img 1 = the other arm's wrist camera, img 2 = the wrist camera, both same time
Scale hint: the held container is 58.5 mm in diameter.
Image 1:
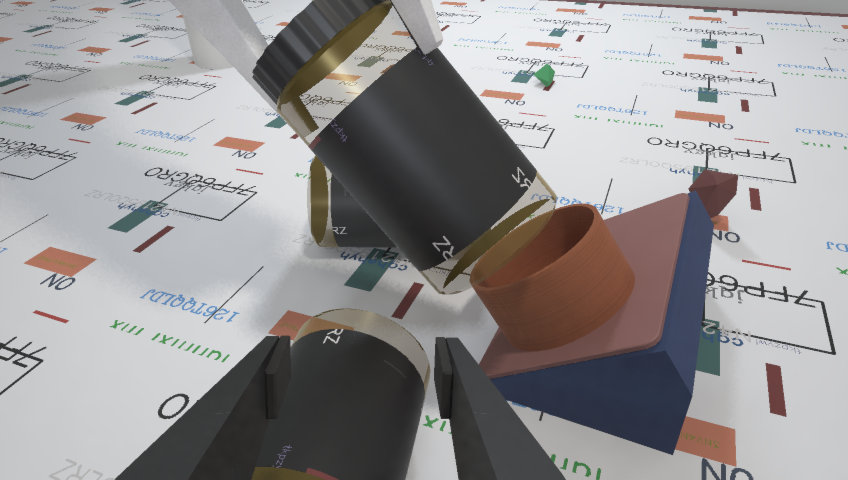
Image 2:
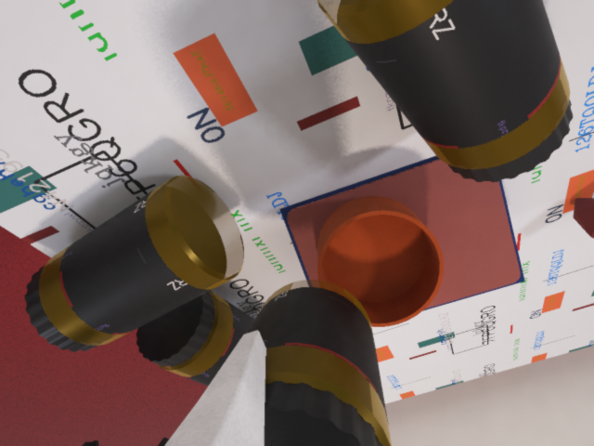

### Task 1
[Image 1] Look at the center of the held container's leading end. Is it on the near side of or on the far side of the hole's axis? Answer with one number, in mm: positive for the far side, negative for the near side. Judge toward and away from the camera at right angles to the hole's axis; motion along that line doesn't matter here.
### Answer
-41.6
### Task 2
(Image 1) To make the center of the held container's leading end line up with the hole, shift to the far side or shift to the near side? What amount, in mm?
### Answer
Far side, 41.6 mm
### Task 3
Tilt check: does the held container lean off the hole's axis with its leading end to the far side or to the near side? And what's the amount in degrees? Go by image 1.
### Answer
Near side, 3.5°
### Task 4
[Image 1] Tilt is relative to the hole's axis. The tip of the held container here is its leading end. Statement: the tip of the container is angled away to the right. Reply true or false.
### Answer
true
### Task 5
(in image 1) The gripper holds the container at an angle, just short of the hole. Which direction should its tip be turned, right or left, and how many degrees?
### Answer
Left, 7.5 degrees
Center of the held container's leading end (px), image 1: (497,245)
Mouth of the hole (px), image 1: (531,245)
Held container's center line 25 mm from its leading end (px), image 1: (455,196)
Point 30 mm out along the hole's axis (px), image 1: (497,191)
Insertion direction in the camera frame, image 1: [0.54, 0.80, 0.25]
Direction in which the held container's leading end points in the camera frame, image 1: [0.65, 0.74, 0.17]
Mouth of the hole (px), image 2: (380,271)
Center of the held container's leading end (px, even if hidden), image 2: (313,335)
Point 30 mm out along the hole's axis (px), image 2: (389,296)
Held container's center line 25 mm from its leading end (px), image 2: (309,359)
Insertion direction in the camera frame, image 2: [0.05, -0.28, 0.96]
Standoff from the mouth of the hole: 22.4 mm
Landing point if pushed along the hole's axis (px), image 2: (313,313)
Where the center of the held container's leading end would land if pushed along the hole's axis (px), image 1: (526,291)
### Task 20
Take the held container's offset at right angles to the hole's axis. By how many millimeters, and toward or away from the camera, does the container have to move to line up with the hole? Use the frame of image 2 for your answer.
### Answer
19.1 mm toward the camera.
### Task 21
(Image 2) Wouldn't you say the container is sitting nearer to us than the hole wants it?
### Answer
No
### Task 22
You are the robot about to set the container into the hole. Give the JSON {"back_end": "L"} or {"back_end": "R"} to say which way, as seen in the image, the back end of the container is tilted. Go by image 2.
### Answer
{"back_end": "L"}
